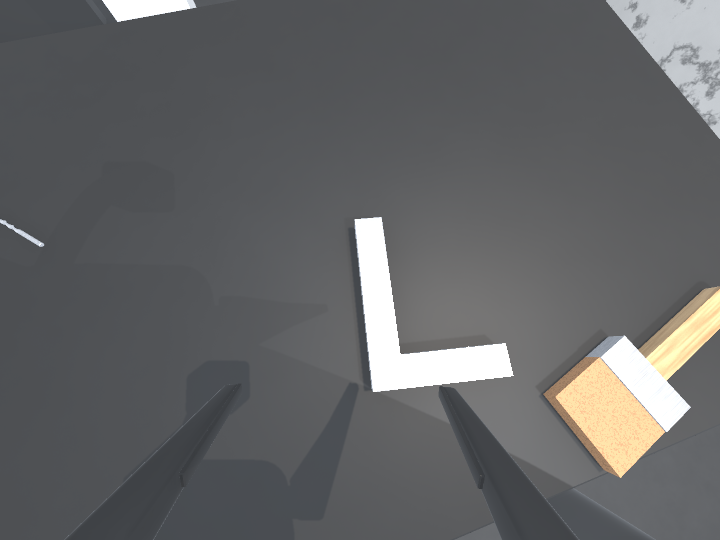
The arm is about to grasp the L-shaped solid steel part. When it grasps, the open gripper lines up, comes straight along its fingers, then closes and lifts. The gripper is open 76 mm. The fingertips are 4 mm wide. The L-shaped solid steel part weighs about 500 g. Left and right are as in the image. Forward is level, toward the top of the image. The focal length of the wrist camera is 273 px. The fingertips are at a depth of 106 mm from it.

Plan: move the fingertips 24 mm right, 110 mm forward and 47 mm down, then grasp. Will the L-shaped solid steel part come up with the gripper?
No.

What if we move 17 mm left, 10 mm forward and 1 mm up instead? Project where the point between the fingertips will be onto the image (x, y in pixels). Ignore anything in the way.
[298, 361]

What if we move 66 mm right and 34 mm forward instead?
[497, 302]

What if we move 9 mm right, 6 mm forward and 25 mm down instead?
[361, 367]

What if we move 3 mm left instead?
[334, 389]
